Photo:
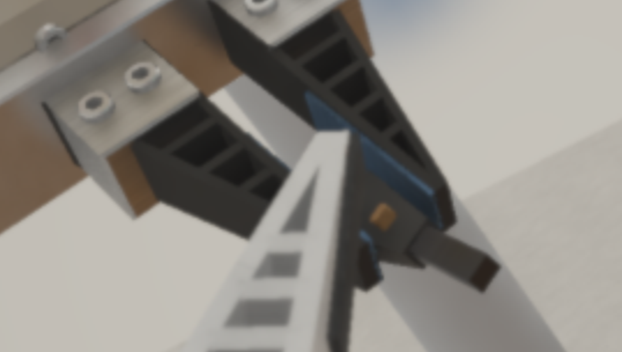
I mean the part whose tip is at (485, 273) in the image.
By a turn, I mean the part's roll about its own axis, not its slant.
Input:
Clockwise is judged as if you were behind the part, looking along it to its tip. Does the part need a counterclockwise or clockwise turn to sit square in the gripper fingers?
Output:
Counterclockwise
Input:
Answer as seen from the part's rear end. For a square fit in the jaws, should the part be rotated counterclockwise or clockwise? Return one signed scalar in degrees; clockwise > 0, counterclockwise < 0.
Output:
-20
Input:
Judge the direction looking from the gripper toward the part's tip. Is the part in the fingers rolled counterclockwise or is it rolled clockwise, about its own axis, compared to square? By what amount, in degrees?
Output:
Clockwise, 20°
